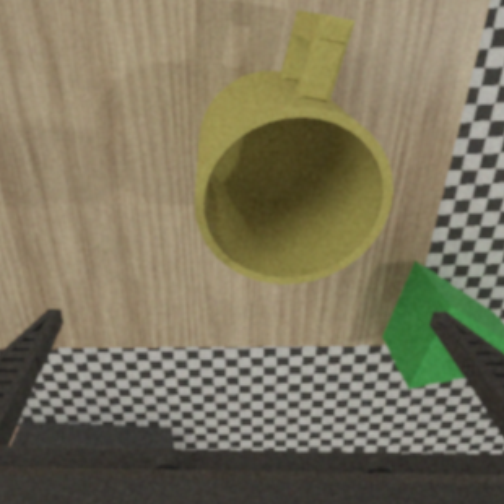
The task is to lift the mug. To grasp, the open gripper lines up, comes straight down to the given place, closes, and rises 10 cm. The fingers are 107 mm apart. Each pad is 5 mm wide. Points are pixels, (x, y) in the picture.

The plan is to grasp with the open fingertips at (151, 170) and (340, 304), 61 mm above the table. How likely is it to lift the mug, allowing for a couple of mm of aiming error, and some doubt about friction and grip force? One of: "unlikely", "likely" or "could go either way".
unlikely
